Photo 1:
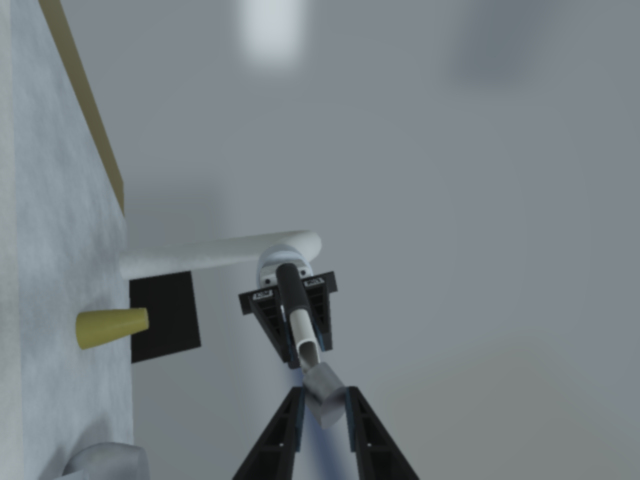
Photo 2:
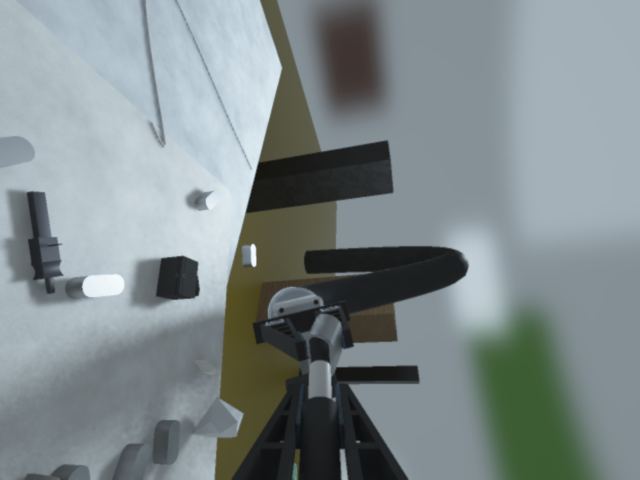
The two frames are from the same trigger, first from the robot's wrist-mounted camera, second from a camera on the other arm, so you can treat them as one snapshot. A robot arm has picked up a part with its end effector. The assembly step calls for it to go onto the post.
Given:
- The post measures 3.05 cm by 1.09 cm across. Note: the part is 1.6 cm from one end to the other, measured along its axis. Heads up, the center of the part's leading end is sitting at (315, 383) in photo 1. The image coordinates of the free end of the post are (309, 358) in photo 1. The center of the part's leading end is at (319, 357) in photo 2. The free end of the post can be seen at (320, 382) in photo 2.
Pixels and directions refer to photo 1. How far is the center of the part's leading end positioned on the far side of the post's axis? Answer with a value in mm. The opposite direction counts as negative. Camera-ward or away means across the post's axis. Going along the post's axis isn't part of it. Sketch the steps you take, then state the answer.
Leading end at (315, 383), post at (309, 358)
Gap along the axis ≈ 12.2 mm
Pushed straight on, it lands at (310, 364)
Its miss has a component of 6.7 px away from the camera
Scale that way ≈ 1.18 px/mm
Offset = 6.7 / 1.18 = 5.7 mm
So: 5.7
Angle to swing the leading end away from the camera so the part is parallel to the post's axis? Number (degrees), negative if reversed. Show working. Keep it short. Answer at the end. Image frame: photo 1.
Leading end at (315, 383)
10 mm back along its center line: (326, 399)
If it were straight, that would be at (320, 400)
The difference has a component of 1.8 px away from the camera
At about 1.17 px/mm, that's 1.8 / 1.17 = 1.5 mm
Its back end leans asin(1.5 / 10) = 9° that way, so its leading end points toward the camera
So: 9
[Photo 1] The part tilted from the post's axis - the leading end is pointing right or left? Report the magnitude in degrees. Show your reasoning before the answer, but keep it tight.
Leading end at (315, 383)
10 mm back along its center line: (326, 399)
If it were straight, that would be at (320, 400)
The difference has a component of 6.9 px right
At about 2.0 px/mm, that's 6.9 / 2.0 = 3.4 mm
Its back end leans asin(3.4 / 10) = 20° that way, so its leading end points left
So: Left, 20°
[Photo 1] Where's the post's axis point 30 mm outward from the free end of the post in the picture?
(323, 409)
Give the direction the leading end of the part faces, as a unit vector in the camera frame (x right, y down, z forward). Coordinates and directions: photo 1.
[-0.58, -0.49, 0.65]
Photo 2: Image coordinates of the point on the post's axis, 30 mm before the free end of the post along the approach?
(320, 342)
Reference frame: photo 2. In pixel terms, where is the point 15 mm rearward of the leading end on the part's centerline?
(328, 336)
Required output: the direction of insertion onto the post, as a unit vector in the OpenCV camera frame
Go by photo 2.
[0.00, 0.41, -0.91]
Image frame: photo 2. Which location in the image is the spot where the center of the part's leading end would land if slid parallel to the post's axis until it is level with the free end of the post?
(319, 374)
